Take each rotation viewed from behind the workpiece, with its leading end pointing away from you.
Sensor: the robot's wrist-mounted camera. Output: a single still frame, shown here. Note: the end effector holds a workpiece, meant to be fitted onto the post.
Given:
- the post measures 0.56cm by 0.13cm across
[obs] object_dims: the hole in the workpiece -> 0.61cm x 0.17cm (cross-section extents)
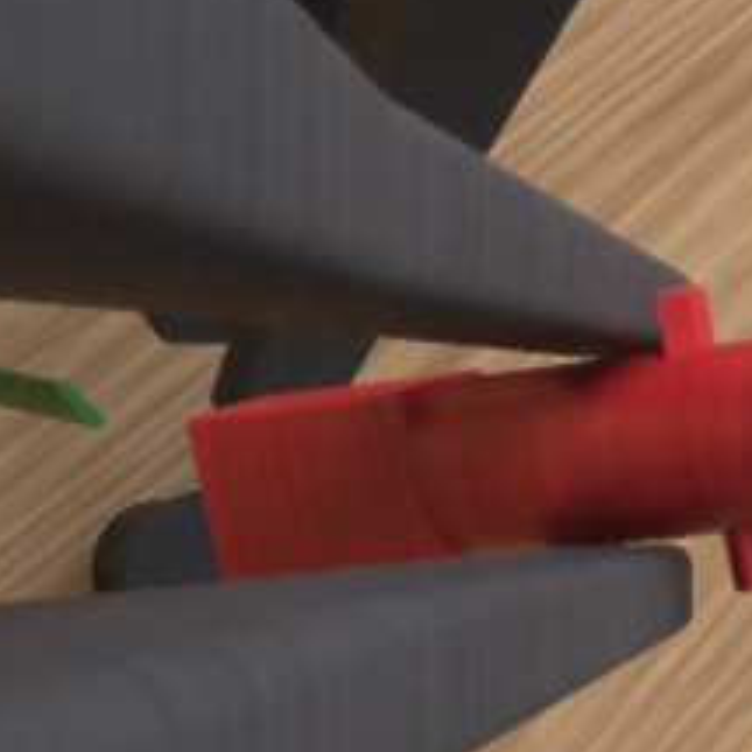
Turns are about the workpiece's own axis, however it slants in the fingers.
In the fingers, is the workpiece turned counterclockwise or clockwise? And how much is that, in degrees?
12 deg counterclockwise

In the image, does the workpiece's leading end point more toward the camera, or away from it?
away
